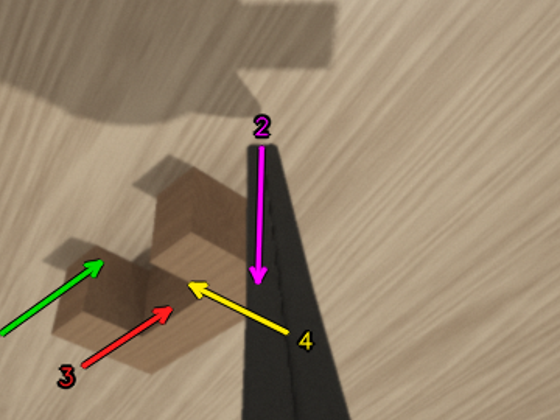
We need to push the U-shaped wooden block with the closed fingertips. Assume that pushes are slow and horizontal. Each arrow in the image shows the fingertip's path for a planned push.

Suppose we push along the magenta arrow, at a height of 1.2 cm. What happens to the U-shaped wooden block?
It slides, and turns clockwise by about 30° (seen from above).

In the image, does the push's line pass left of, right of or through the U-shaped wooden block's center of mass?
Right of it

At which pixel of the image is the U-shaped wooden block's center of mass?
(179, 281)

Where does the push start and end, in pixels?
From (261, 147) to (258, 281)
